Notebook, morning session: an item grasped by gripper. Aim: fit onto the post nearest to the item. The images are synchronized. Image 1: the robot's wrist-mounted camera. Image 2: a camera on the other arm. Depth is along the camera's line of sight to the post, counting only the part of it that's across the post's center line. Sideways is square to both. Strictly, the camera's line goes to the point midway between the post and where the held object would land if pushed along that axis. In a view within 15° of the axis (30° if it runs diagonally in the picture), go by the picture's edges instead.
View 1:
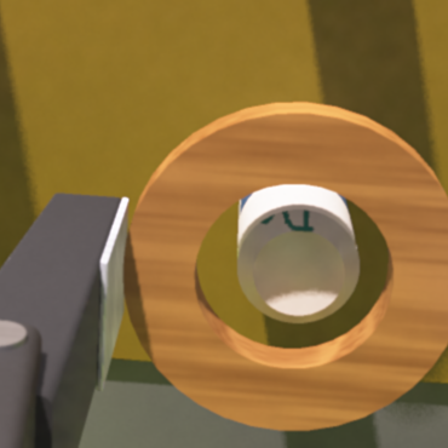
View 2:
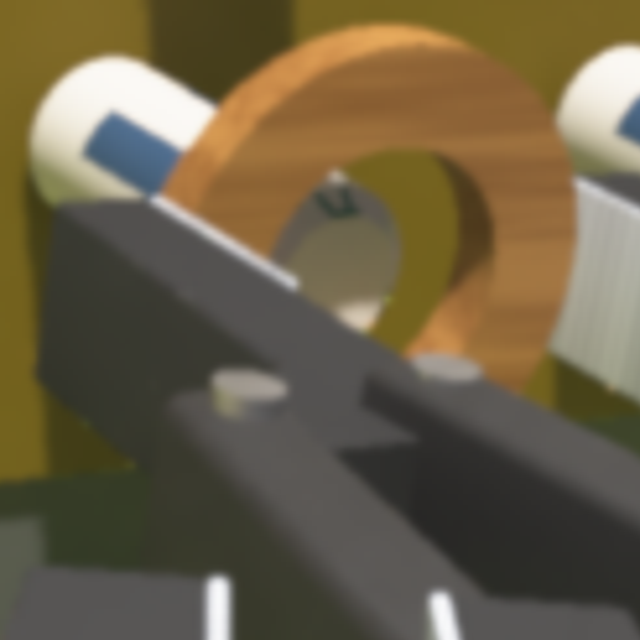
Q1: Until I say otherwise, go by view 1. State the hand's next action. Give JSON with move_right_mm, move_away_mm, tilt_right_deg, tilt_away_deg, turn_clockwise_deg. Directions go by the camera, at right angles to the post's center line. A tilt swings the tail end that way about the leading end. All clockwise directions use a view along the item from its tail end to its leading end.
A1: {"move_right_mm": 0.7, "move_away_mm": 2.2, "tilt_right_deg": 0, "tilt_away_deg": 0, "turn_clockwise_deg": 0}
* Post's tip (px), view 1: [298, 273]
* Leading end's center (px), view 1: [292, 262]
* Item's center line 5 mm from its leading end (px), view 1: [293, 278]
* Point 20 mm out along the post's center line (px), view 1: [305, 348]
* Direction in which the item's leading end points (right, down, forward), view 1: [0.04, -0.30, 0.95]
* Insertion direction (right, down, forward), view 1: [0.04, -0.29, 0.96]
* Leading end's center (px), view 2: [342, 264]
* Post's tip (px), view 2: [337, 281]
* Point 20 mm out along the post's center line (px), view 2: [485, 369]
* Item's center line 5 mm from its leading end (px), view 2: [377, 285]
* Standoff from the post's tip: 1.5 mm
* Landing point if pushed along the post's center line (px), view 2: [331, 257]
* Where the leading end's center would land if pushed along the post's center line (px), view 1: [291, 257]
